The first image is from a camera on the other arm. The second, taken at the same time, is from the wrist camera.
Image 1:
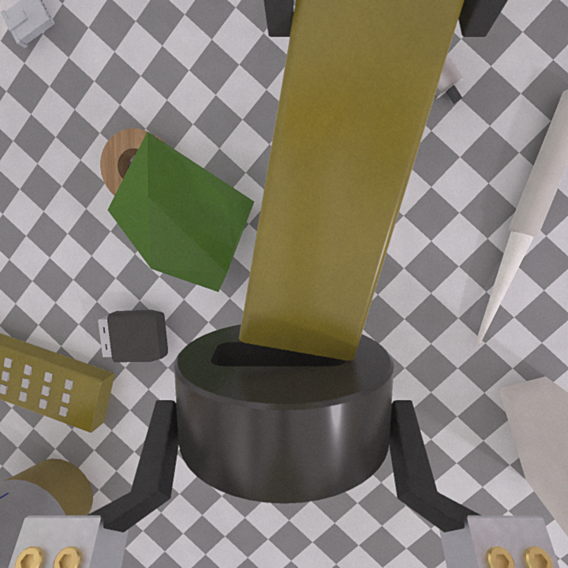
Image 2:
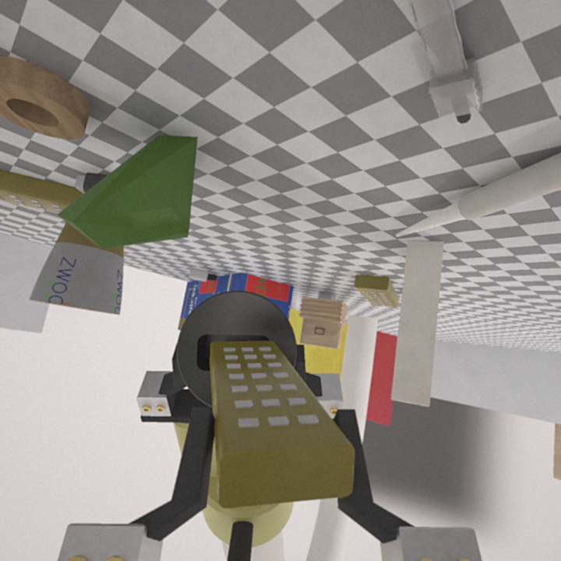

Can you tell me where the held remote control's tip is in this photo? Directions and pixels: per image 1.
(296, 339)
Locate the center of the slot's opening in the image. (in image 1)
(278, 353)
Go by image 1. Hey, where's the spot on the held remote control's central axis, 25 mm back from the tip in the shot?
(316, 255)
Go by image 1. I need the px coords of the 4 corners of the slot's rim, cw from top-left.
(219, 341), (338, 341), (348, 366), (207, 366)
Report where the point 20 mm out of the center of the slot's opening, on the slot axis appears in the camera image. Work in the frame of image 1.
(278, 283)
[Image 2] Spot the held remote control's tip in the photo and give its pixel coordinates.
(242, 354)
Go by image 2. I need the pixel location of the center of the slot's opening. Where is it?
(233, 352)
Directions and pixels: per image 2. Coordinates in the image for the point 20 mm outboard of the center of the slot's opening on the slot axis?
(228, 356)
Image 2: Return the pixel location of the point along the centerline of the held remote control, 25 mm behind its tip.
(248, 370)
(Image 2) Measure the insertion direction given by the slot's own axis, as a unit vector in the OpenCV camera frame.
[-0.01, 0.10, 0.99]
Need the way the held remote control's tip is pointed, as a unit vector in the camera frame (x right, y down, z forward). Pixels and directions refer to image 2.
[-0.20, -0.08, 0.98]
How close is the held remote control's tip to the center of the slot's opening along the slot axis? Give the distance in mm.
4.0 mm
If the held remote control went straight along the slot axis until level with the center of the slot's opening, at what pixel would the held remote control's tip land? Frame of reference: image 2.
(243, 353)
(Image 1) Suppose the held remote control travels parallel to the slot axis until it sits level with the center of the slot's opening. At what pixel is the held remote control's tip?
(296, 353)
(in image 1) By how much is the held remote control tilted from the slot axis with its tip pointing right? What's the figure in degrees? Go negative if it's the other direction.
-11
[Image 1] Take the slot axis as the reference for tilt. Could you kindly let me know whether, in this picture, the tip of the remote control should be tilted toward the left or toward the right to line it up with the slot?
The tip should be tilted toward the right.
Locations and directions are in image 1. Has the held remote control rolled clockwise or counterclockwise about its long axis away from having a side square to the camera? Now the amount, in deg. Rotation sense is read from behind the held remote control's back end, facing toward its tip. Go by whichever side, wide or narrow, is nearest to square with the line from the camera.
7° counterclockwise
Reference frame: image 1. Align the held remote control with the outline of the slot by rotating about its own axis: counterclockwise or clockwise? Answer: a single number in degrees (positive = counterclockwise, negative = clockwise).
0
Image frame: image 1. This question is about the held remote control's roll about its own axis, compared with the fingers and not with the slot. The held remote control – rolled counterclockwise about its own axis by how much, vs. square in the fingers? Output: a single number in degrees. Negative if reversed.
-1
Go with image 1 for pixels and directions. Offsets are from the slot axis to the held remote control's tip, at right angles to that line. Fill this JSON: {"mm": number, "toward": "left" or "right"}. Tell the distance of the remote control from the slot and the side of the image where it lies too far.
{"mm": 5.0, "toward": "right"}
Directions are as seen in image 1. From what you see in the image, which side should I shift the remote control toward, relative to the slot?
The left
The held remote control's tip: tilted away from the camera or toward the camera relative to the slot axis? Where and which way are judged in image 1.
Away
